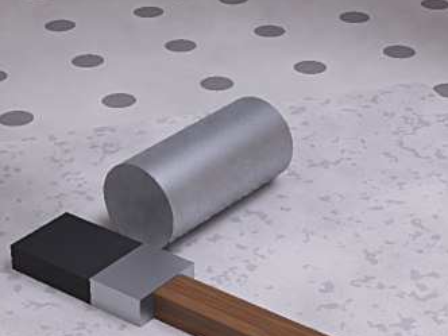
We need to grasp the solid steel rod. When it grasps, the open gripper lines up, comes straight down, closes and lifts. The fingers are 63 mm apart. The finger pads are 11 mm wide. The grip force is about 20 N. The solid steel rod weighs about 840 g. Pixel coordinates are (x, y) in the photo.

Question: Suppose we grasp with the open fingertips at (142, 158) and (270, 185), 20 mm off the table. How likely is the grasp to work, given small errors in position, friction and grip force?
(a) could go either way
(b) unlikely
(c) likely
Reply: a
